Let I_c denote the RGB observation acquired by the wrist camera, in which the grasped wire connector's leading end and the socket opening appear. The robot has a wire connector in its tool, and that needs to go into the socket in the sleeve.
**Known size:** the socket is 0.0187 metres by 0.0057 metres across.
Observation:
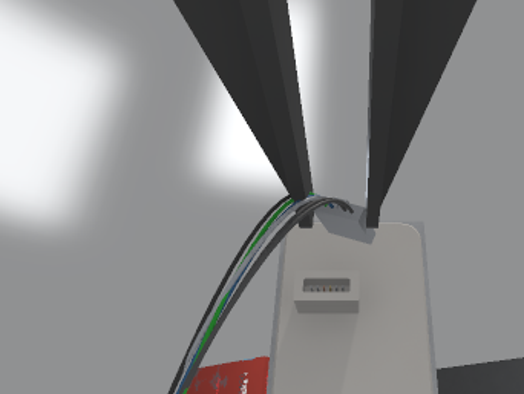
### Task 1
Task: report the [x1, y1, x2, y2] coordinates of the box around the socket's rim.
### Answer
[302, 278, 350, 292]
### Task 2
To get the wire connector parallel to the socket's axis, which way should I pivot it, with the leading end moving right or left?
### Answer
left
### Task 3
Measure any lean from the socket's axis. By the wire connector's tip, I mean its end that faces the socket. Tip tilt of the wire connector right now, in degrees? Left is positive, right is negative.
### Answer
-16°
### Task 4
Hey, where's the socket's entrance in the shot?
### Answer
x=326, y=285
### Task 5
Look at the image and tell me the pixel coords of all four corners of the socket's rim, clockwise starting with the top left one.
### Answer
x=303, y=278, x=350, y=278, x=350, y=292, x=302, y=292
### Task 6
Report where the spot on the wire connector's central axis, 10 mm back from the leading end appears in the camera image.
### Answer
x=343, y=219
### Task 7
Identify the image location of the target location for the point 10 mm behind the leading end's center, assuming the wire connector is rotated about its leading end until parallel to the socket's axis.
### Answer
x=351, y=219
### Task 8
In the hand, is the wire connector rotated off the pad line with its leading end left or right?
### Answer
right
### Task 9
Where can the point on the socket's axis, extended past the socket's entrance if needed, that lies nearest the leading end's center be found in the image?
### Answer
x=323, y=261
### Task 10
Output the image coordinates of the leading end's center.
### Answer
x=352, y=232
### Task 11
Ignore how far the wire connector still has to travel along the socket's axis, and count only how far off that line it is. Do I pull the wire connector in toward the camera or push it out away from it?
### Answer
Pull it in toward the camera, 10 mm.
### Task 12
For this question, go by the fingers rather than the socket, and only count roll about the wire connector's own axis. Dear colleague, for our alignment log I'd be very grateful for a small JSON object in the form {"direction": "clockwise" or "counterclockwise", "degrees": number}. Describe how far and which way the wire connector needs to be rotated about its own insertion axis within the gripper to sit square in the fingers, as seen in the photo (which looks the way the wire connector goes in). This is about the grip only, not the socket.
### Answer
{"direction": "counterclockwise", "degrees": 24}
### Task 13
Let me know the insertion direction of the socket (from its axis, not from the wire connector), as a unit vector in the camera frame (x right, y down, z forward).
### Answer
[0.00, 0.51, 0.86]
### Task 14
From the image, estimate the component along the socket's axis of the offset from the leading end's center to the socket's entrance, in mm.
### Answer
22
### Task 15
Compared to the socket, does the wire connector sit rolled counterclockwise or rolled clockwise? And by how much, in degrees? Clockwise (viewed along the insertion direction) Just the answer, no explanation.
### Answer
24 degrees clockwise
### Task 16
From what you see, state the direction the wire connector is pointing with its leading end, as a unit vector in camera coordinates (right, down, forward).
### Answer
[0.28, 0.48, 0.83]
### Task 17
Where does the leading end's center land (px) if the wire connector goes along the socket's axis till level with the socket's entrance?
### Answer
x=352, y=258
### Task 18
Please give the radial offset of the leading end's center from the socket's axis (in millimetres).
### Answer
15
